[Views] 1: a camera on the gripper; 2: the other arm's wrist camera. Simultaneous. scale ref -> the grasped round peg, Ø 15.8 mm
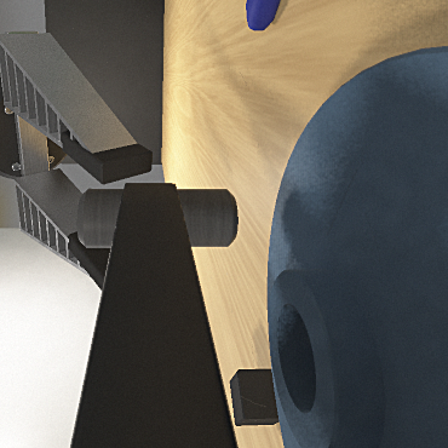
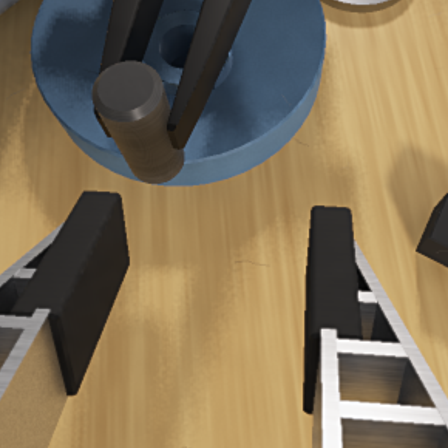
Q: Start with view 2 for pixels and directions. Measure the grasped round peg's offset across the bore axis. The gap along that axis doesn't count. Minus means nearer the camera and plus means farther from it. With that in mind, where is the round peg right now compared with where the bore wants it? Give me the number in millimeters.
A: -37 mm
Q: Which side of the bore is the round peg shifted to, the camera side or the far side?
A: The camera side, 37 mm.
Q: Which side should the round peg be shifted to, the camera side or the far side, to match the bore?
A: The far side, 37 mm.
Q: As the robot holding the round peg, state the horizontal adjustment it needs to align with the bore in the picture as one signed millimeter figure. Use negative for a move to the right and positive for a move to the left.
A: -18 mm
